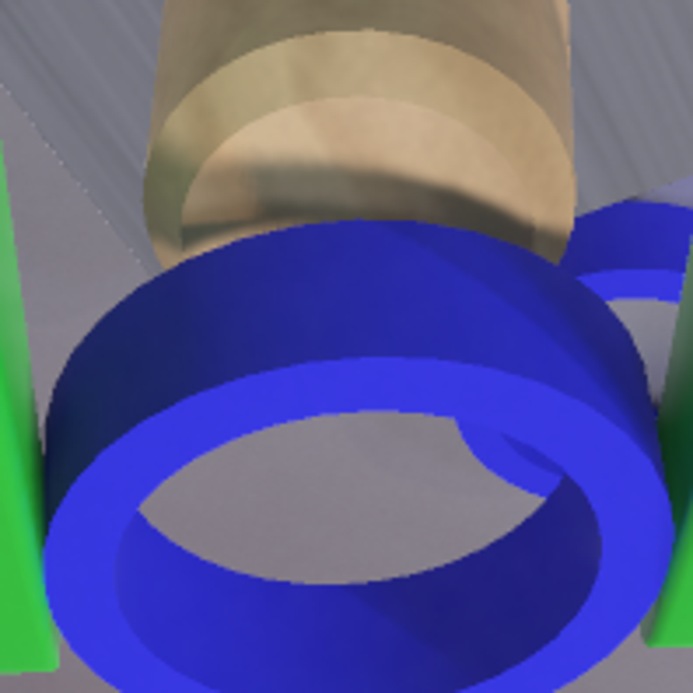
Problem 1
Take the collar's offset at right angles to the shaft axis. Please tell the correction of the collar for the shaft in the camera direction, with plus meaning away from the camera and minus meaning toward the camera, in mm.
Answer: -11.4 mm
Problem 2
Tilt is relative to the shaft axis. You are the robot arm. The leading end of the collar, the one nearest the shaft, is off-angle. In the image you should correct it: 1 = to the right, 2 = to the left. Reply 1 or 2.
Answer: 1
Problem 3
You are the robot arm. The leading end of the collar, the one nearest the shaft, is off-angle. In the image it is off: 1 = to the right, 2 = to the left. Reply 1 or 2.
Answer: 2
